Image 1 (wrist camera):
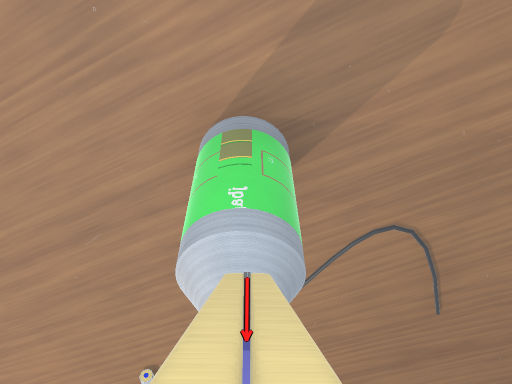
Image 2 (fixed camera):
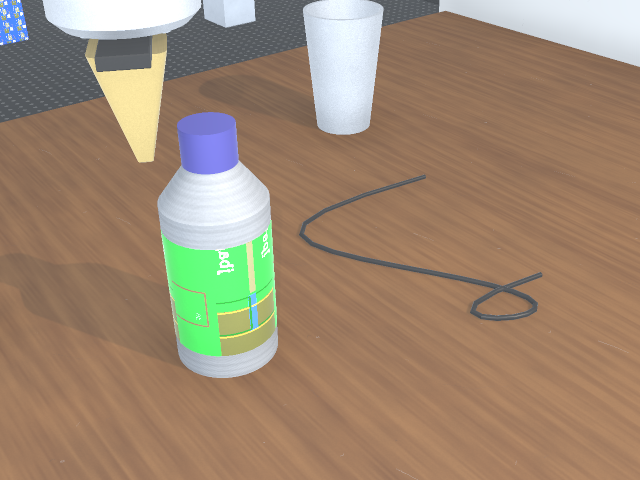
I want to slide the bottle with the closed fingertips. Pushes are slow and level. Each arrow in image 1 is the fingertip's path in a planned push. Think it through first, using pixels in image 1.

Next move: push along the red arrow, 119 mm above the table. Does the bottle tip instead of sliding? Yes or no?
Center of mass: [242, 217]
Path: [247, 278] to [246, 339]
The push is 119 mm up, and the edge of the base is 28 mm past the center of mass.
Tipping takes table friction over about 0.2, and most tables have more.
Answer: Yes
